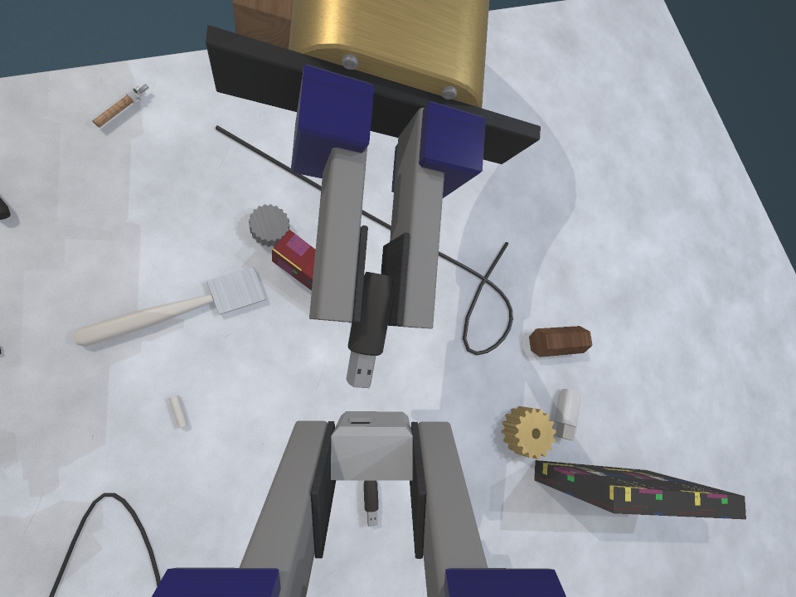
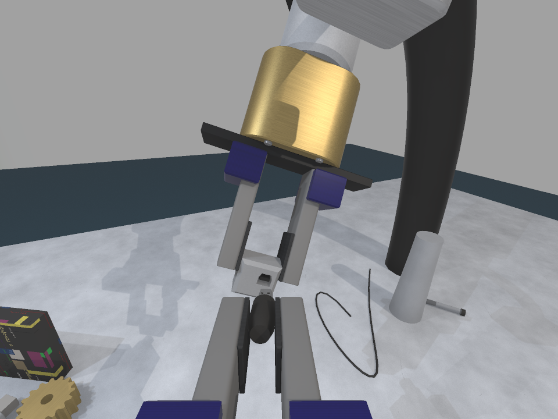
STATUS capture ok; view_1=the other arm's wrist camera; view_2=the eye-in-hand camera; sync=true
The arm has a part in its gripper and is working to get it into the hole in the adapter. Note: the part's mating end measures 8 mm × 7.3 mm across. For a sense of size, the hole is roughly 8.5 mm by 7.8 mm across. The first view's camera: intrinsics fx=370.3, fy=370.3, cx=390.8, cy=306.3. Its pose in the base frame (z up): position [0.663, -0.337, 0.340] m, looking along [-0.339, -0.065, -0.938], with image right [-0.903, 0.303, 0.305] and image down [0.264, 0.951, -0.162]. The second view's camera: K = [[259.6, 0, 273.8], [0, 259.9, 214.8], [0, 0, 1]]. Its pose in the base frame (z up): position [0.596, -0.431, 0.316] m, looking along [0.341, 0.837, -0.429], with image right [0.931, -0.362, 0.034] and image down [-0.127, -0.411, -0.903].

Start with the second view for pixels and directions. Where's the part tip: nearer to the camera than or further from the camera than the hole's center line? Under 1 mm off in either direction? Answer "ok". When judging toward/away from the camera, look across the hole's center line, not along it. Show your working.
The second view: tip at (265, 294), hole at (264, 280)
The first view: tip at (359, 384), hole at (360, 420)
Let g be the gap along the axis, d the offset away from the second view's camera, and s the offset to the right in the second view
s ≈ -0.1 mm
In the second view it looks 8.3 mm out along the axis: 0.53 g + 0.85 d = 8.3
In the first view it looks 12.1 mm out along the axis: 0.96 g + 0.25 d - 0.08 s = 12.1
Solving: g = 12.0 mm, d = 2.3 mm
So: further
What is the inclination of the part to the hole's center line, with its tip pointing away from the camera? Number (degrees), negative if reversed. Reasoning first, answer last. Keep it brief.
If it were straight, the part would be seen about 35° from end-on
It's seen about 25° from end-on
Its rear end leans 35 - 25 = 10° nearer to the camera, so its tip points further from the camera
So: 10
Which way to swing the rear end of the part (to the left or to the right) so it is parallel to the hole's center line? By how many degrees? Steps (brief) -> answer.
Tip at (265, 294)
30 mm back along its center line: (261, 323)
If it were straight, that would be at (269, 333)
The difference has a component of 6.7 px to the left
At about 2.18 px/mm, that's 6.7 / 2.18 = 3.1 mm
Its rear end leans asin(3.1 / 30) = 6° that way, so its tip points to the right
So: right, 6 degrees
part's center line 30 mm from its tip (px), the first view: (374, 299)
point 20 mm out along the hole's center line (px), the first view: (361, 361)
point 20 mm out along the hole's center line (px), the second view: (266, 300)
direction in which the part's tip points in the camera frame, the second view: [0.03, -0.13, 0.99]
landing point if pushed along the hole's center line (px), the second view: (264, 283)
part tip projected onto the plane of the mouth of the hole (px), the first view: (358, 418)
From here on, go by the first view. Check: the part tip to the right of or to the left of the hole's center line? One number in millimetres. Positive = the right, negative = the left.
-0.7
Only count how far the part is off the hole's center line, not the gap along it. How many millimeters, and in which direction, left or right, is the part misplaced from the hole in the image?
0.7 mm, left
